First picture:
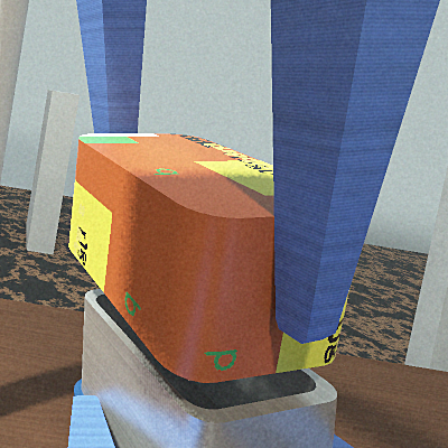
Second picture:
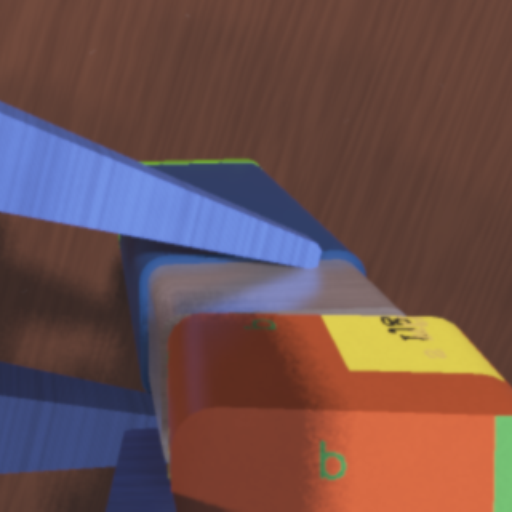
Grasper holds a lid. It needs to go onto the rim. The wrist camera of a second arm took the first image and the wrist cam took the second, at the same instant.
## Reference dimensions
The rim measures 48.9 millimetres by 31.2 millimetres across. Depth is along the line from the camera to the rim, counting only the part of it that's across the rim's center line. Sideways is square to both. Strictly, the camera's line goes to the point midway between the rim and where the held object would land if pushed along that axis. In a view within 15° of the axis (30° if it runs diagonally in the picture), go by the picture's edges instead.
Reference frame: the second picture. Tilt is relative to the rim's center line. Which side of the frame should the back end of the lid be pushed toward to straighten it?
Right
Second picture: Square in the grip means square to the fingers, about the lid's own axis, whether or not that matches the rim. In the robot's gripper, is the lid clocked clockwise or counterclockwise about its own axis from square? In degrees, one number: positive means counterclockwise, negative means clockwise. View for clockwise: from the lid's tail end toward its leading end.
0
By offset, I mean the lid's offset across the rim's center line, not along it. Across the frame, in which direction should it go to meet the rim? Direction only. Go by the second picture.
left
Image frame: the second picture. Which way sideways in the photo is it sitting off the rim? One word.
right
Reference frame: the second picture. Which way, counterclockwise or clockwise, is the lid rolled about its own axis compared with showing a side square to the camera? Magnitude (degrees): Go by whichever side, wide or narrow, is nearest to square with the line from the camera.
Clockwise, 20 degrees
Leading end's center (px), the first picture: x=178, y=289
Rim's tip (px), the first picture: x=189, y=334
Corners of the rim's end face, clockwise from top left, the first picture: x=78, y=291, x=184, y=280, x=350, y=397, x=198, y=427
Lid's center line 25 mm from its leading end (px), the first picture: x=194, y=181
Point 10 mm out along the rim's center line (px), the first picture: x=192, y=290
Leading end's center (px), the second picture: x=315, y=409
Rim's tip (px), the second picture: x=286, y=389
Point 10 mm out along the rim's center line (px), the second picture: x=303, y=420
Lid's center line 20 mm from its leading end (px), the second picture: x=346, y=489
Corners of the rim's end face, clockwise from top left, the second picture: x=159, y=314, x=410, y=306, x=410, y=462, x=162, y=471
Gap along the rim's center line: 9.3 mm
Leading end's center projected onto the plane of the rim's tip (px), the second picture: x=299, y=380
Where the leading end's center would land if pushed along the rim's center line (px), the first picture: x=176, y=329
